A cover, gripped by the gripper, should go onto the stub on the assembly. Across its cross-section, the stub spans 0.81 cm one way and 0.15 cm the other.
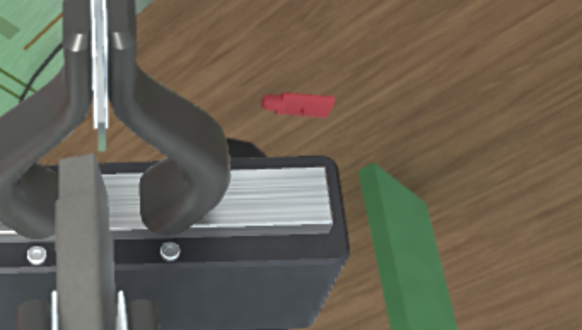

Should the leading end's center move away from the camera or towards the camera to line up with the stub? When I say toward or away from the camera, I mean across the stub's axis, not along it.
Towards

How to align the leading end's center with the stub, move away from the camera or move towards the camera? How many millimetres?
Towards, 1.5 mm

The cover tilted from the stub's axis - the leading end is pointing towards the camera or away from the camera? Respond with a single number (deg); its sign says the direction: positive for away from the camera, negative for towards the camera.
0

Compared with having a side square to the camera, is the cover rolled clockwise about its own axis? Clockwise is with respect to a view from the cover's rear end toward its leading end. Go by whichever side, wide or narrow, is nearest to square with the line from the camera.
No

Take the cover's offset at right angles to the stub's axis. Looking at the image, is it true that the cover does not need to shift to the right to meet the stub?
No

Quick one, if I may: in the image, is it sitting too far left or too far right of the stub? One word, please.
left

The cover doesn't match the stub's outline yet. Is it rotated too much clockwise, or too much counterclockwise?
It's rotated too much counterclockwise.

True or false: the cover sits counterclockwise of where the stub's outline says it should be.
True.

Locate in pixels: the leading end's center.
[84, 177]

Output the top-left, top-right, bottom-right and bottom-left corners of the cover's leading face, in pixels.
[57, 158], [94, 152], [108, 196], [74, 201]

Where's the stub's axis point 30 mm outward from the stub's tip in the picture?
[105, 279]

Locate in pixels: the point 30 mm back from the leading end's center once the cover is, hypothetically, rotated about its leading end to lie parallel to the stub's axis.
[86, 326]

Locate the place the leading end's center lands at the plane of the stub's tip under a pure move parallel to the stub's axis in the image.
[83, 142]
